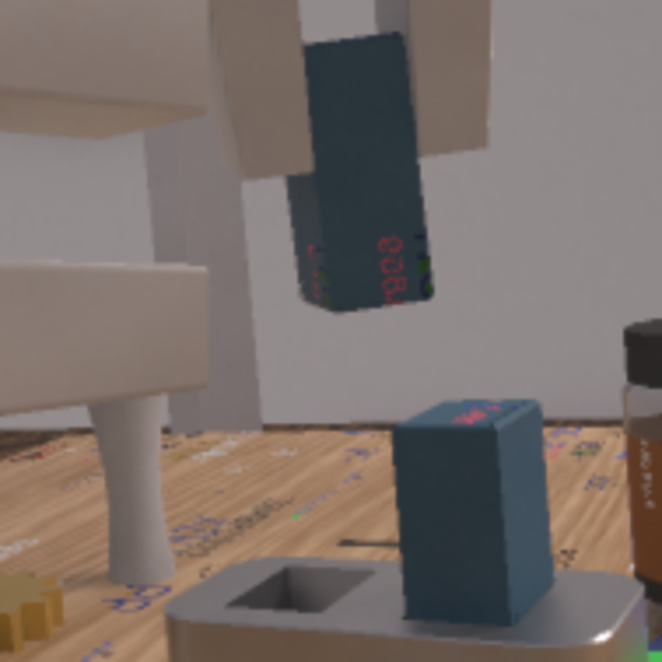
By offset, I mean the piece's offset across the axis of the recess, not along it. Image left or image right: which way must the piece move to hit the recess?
Image left

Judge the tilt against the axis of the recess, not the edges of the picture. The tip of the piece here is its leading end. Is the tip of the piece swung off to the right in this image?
Yes.
